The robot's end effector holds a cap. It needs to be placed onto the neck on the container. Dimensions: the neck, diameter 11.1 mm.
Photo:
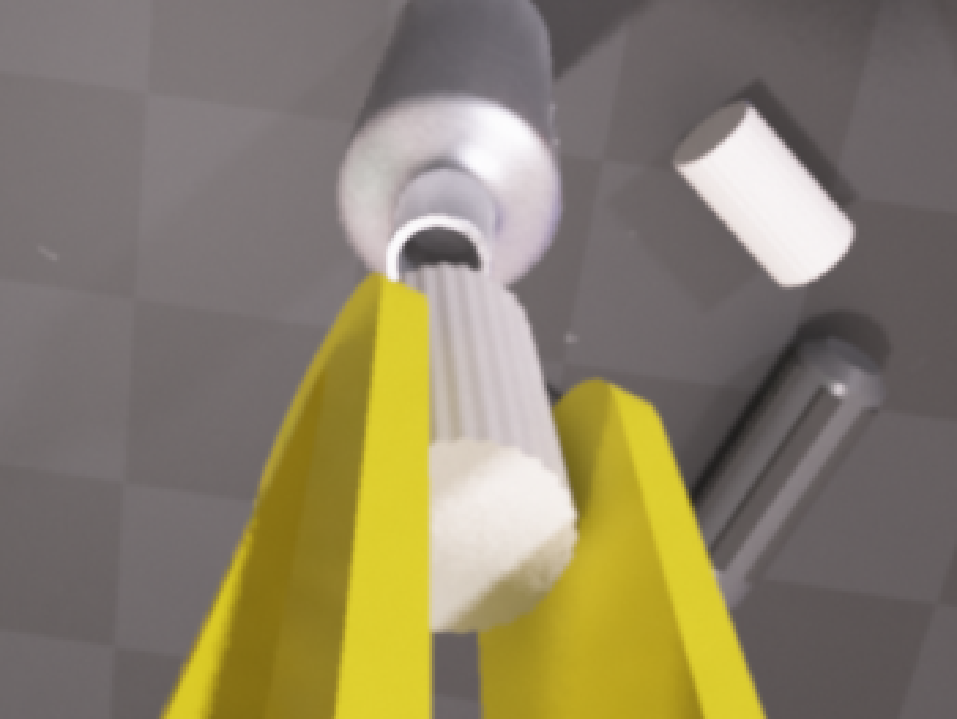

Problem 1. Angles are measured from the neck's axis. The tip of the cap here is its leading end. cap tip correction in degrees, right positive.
6

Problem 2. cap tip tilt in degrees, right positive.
-6

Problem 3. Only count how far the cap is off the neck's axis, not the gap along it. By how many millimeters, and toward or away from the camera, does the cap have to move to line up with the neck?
2.5 mm away from the camera.

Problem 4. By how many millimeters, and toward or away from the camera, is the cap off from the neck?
2.5 mm toward the camera.

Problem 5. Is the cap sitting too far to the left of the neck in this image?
No

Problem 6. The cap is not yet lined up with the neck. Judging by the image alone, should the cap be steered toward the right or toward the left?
Toward the left

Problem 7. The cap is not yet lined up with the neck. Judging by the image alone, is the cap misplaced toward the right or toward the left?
Toward the right
